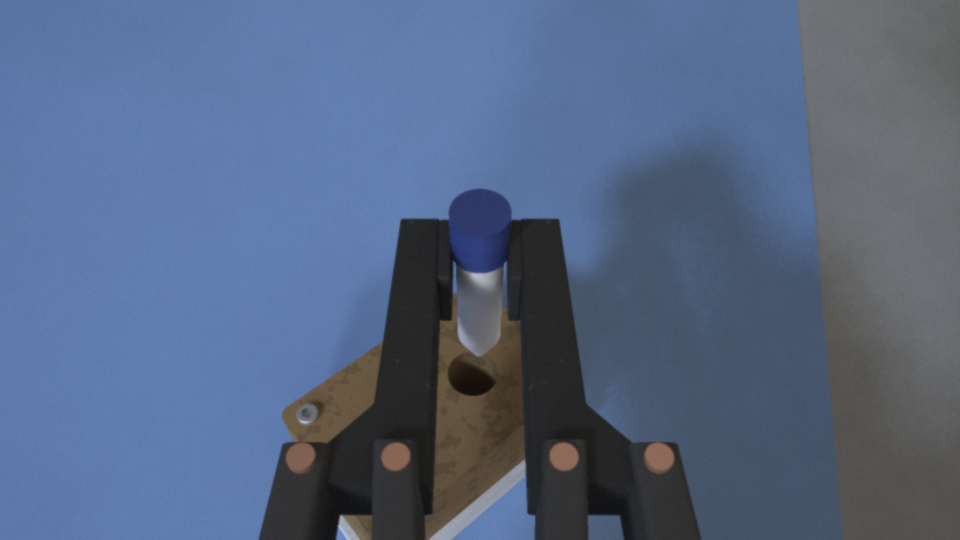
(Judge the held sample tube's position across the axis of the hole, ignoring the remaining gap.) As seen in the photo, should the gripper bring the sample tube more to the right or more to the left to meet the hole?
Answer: It should bring it more to the left.
